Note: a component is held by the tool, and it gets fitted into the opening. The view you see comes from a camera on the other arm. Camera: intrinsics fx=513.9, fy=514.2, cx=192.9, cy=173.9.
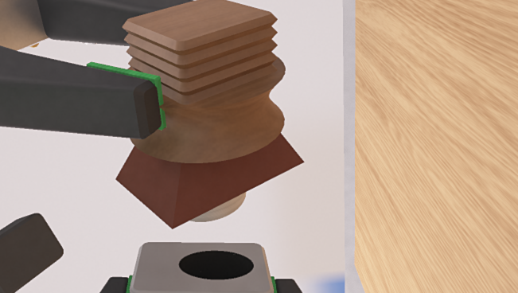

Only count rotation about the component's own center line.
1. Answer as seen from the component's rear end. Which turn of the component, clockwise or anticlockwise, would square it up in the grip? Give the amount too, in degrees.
18.8 deg anticlockwise
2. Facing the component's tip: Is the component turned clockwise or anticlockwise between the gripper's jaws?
anticlockwise
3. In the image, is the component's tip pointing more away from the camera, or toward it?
away
